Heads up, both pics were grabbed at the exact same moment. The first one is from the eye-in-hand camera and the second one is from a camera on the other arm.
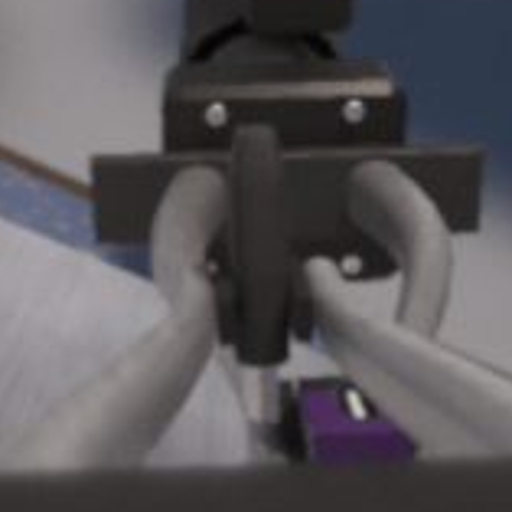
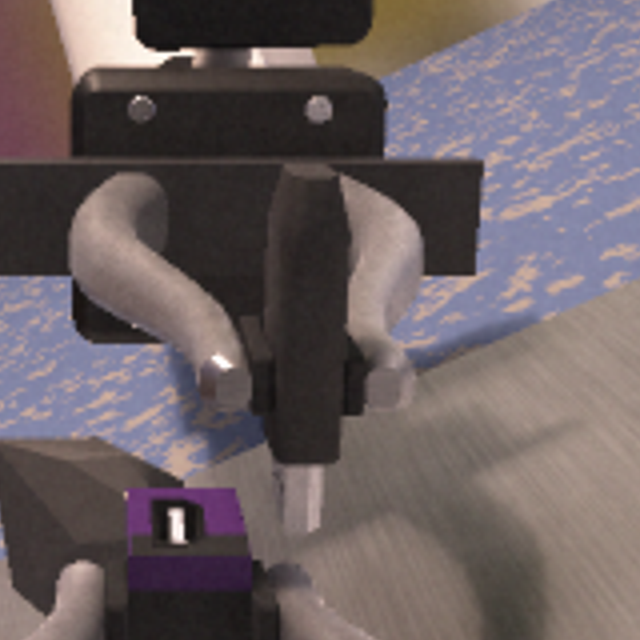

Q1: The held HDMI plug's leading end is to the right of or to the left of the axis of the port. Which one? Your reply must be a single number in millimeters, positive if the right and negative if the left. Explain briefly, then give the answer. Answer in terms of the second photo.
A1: Tip at [296, 514], port at [177, 520]
Gap along the axis ≈ 0.2 mm
Pushed straight in, it lands at [296, 515]
Its miss has a component of 118.0 px to the right
Scale that way ≈ 8.29 px/mm
Offset = 118.0 / 8.29 = 14.2 mm
=> 14.2

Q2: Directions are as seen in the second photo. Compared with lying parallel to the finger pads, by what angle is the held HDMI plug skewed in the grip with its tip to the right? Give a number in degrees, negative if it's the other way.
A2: 0

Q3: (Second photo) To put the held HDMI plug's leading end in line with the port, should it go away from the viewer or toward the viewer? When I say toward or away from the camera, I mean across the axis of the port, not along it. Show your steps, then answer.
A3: The second photo: tip at [296, 514], port at [177, 520]
The first photo: tip at [261, 406], port at [356, 400]
Let g be the gap along the axis, d the offset away from the second photo's camera, and s the offset to the right in the second photo
s ≈ 14.2 mm
In the second photo it looks 1.0 mm out along the axis: 0.94 g + 0.35 d - 0.02 s = 1.0
In the first photo it looks -1.1 mm out along the axis: 0.94 g - 0.35 d - 0.02 s = -1.1
Solving: g = 0.2 mm, d = 3.0 mm
=> Toward

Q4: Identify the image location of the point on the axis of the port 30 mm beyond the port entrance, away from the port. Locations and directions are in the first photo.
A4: [355, 204]

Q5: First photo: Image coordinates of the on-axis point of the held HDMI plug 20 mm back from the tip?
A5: [258, 275]

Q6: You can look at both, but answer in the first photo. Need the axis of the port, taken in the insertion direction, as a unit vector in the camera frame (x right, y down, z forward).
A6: [0.03, 0.98, 0.20]

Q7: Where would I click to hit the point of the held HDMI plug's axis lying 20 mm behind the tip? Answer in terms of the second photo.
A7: [302, 354]

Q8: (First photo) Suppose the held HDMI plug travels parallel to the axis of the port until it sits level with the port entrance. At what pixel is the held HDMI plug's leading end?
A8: [261, 407]

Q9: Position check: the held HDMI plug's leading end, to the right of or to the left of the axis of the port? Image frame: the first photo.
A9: Left
